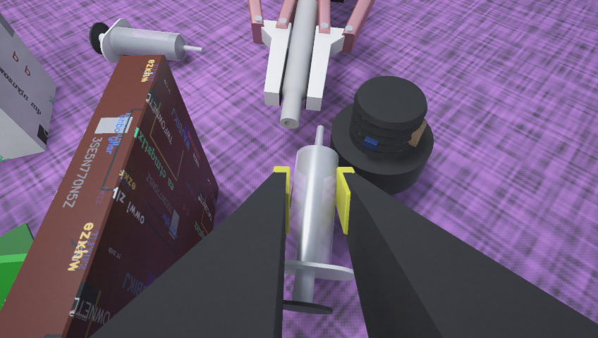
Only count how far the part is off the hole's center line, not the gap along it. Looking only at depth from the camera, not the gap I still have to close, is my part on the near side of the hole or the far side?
It's on the near side.

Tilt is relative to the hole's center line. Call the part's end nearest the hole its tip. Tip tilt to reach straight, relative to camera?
2.6° toward the camera.

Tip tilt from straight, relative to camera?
2.6° away from the camera.

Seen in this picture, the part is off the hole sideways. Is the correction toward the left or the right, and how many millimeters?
Toward the left, 17.0 mm
